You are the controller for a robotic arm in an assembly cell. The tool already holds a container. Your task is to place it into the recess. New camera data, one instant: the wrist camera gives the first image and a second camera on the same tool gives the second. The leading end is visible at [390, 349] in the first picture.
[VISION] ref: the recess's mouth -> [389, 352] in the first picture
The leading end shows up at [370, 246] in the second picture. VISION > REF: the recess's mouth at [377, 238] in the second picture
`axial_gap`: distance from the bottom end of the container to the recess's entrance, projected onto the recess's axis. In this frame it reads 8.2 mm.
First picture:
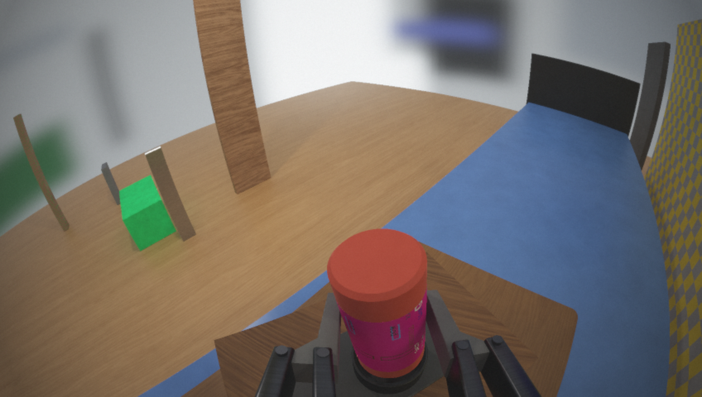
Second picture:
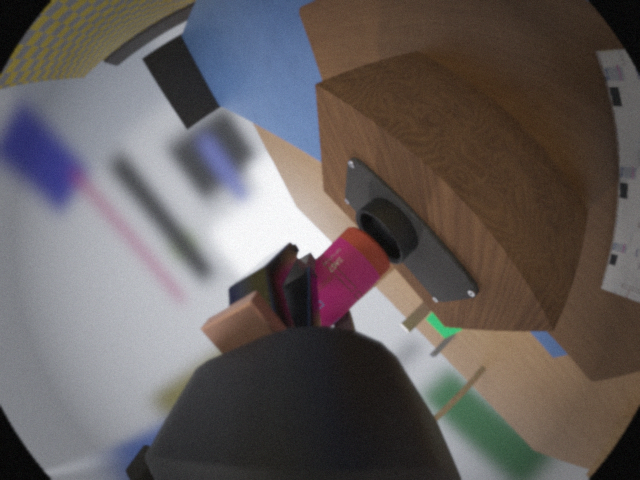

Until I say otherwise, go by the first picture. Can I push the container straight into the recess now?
Not yet. Swing the container's rear end 6 degrees right, pivoting on its leading end. Move the container 1.9 mm farther from the camera. Then slide it straight in.
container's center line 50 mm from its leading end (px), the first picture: [383, 301]
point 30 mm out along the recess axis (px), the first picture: [392, 329]
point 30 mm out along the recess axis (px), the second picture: [345, 266]
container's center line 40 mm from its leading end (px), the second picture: [328, 288]
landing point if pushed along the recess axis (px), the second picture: [378, 238]
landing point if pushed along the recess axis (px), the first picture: [390, 354]
